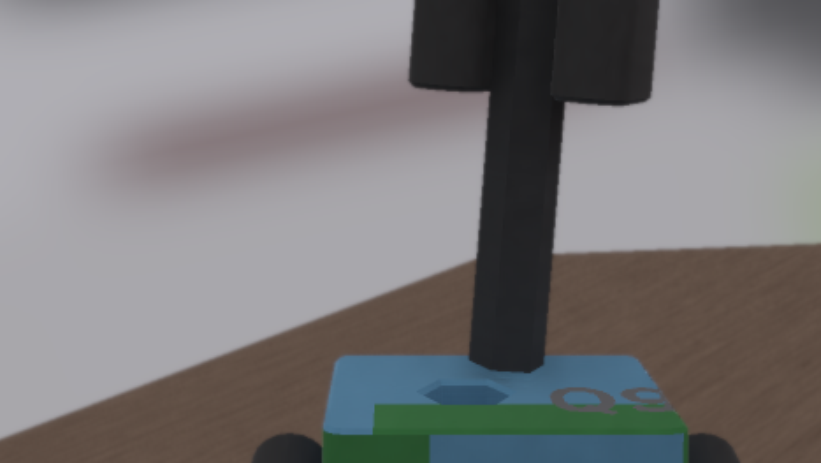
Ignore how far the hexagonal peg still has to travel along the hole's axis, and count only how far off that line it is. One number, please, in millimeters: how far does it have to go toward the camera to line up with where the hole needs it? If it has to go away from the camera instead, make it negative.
+9.6 mm
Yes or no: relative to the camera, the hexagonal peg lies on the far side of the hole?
Yes
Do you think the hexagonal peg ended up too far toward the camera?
No
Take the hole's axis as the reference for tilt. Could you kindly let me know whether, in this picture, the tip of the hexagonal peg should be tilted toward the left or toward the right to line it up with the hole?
The tip should be tilted toward the right.
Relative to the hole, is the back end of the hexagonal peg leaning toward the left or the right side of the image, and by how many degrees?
Toward the right side, 4.3 degrees
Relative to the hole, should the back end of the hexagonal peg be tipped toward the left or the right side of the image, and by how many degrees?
Toward the left side, 4.3 degrees
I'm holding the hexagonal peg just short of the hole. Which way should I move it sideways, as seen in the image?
Left.
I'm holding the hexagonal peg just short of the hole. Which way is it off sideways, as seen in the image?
Right.
